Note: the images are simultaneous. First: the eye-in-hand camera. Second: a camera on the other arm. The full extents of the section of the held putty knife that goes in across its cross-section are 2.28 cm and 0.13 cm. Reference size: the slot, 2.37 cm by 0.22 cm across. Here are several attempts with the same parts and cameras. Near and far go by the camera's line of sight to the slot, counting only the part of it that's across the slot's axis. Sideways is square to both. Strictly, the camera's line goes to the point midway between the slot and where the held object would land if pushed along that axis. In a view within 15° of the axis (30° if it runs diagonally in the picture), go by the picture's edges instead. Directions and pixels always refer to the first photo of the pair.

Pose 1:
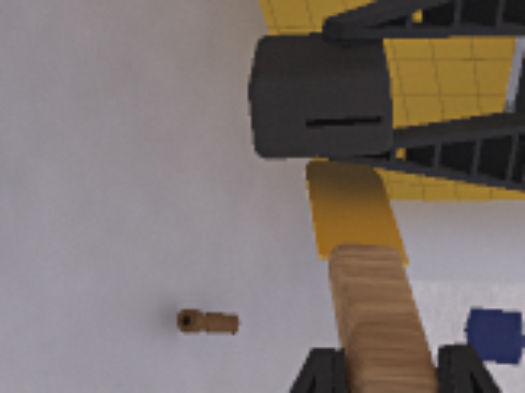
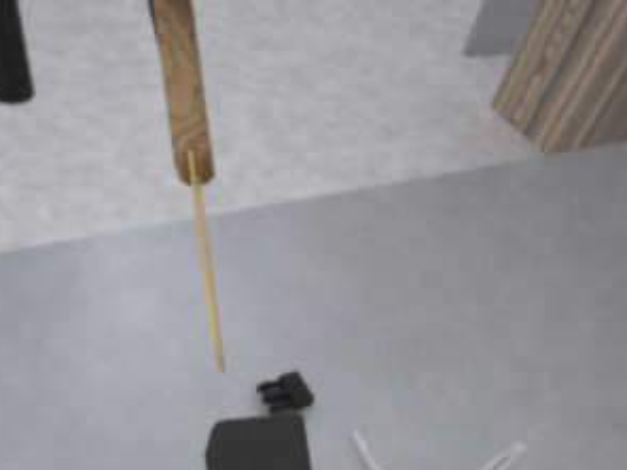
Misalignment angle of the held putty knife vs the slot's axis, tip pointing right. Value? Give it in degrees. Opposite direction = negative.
-4
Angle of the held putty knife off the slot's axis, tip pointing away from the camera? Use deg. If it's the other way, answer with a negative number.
0
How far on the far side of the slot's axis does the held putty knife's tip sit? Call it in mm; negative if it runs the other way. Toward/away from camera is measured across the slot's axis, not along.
+5.1
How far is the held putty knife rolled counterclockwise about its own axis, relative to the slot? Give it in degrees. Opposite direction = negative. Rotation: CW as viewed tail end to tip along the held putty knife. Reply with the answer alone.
-12

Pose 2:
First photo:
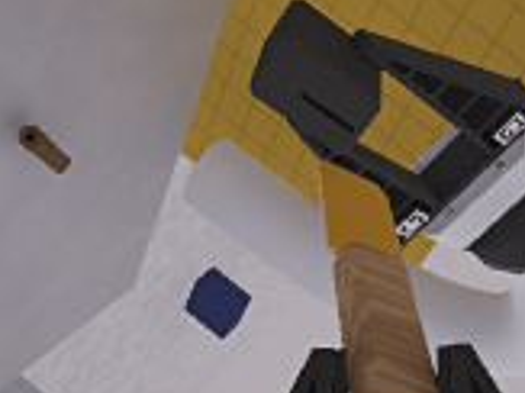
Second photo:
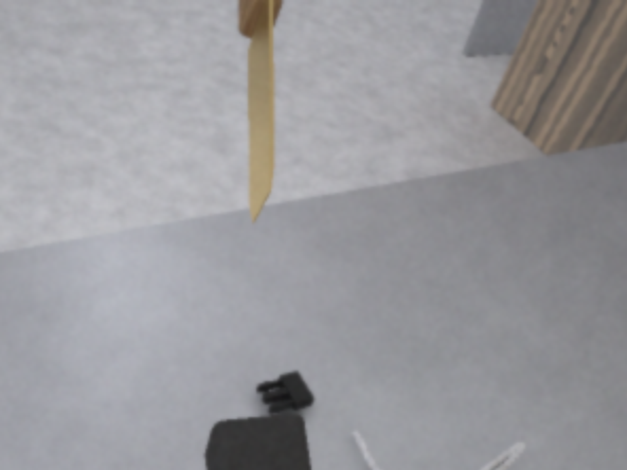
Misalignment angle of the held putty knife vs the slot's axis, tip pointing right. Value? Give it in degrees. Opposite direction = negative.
-6
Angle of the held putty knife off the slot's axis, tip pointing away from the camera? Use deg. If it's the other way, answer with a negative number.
+5
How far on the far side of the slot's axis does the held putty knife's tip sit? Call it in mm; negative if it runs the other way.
-9.8
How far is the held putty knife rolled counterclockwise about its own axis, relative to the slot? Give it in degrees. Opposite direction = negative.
+8

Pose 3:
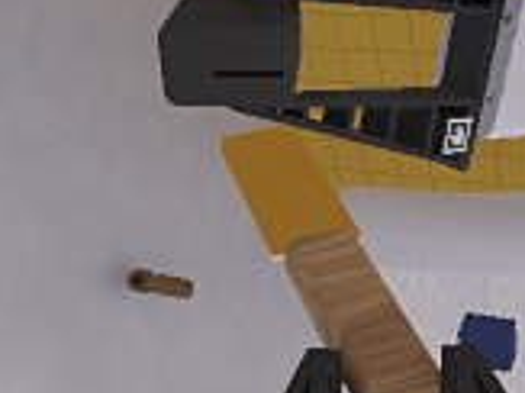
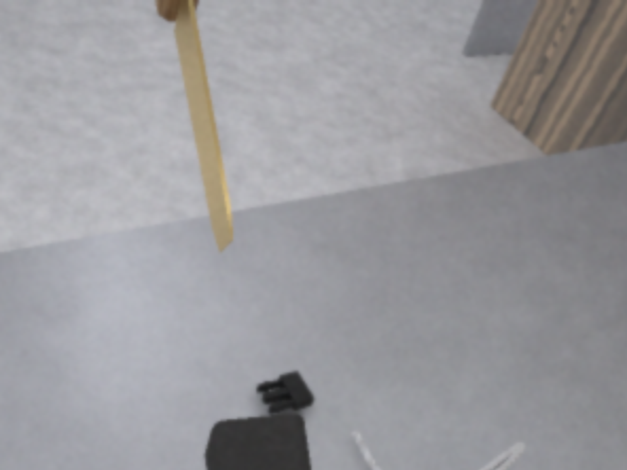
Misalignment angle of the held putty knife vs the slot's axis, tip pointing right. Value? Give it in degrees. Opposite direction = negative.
-21
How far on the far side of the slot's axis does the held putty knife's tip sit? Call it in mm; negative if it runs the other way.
-2.6
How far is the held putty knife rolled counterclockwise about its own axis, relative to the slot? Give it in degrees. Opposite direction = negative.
+3

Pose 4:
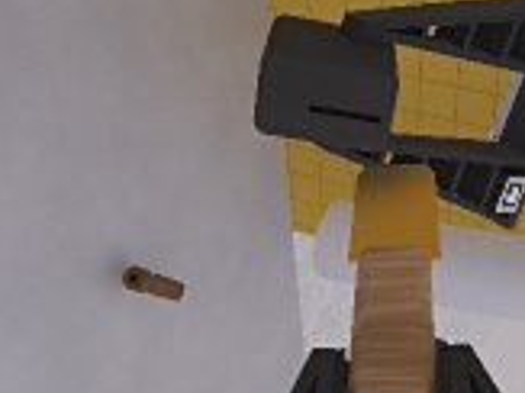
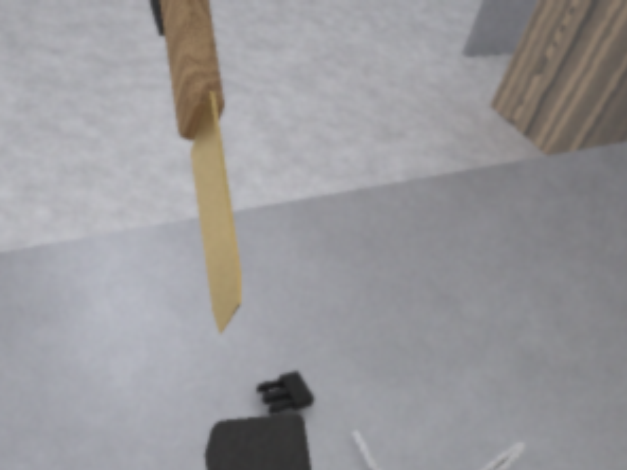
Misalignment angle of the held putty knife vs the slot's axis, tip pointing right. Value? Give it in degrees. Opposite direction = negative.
+2
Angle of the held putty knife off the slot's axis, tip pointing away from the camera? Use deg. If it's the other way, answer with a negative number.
0
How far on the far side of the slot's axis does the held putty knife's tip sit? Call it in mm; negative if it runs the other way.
+6.4
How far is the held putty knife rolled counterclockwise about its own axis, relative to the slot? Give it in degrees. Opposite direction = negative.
+12
